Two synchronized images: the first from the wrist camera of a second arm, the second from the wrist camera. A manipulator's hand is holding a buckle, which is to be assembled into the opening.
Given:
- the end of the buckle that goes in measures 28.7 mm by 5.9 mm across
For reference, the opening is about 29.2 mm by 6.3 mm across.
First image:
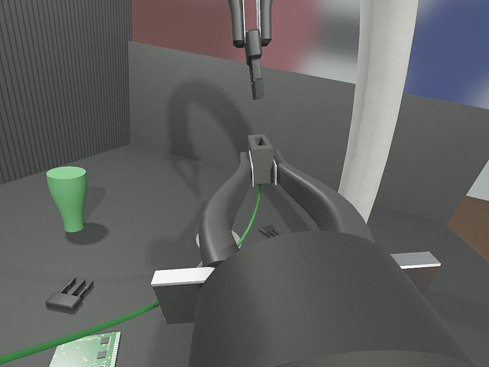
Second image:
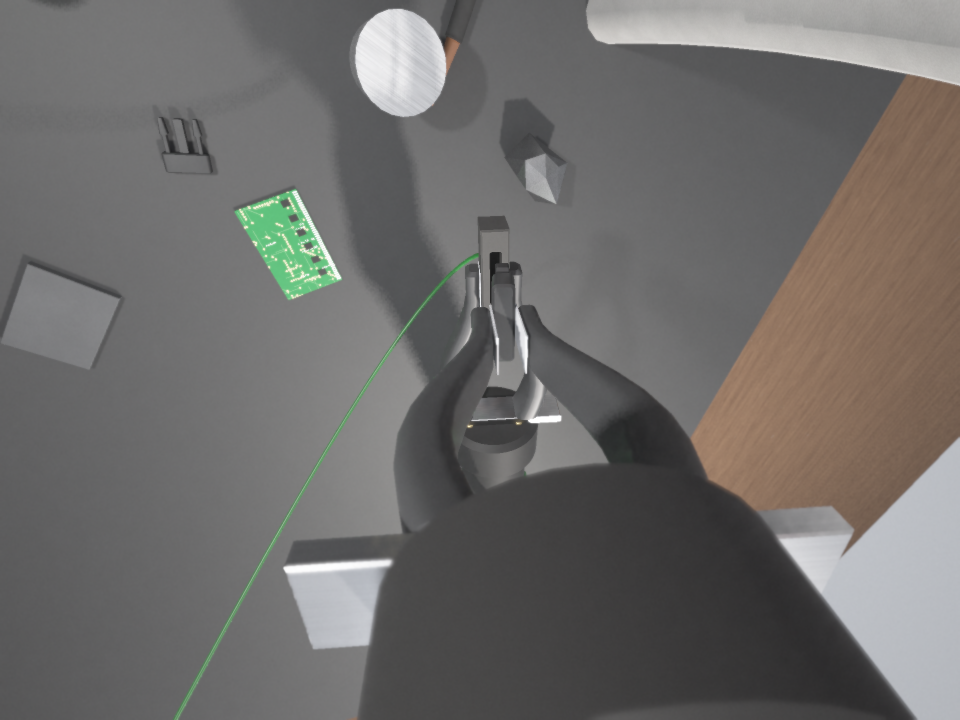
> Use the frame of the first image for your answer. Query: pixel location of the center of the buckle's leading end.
[258, 98]
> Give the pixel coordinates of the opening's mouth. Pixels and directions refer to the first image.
[259, 140]
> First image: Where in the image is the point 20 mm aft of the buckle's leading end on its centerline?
[254, 68]
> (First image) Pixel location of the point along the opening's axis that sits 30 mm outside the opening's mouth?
[258, 98]
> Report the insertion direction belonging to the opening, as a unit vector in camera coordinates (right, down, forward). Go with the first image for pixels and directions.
[0.05, 0.92, 0.39]
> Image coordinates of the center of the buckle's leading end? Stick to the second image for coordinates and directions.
[502, 290]
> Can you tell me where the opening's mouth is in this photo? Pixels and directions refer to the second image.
[495, 279]
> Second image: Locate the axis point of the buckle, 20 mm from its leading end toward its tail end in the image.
[502, 306]
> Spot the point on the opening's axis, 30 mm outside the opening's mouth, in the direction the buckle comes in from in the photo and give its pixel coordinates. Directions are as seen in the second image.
[501, 303]
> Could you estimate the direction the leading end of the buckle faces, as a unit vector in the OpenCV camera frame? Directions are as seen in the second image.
[0.03, -0.48, 0.88]
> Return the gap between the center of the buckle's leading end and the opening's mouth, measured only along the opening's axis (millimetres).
29.3
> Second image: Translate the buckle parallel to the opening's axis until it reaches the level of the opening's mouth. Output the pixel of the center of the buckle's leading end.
[496, 267]
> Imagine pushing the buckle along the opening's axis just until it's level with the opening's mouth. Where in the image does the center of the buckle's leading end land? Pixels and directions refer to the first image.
[259, 139]
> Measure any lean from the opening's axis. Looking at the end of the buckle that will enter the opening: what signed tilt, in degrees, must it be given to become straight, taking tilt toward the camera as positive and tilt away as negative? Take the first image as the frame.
-4°
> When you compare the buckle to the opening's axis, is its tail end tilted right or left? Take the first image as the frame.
left
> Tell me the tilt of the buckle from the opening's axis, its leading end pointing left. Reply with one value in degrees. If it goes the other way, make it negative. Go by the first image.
-5
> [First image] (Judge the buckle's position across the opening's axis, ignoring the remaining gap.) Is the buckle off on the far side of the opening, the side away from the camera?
Yes
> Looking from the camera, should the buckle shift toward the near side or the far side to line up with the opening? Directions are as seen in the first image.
Near side
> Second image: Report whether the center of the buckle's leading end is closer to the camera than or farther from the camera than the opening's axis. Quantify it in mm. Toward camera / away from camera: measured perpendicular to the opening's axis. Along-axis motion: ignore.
6.2 mm closer
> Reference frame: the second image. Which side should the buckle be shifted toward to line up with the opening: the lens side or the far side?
the far side
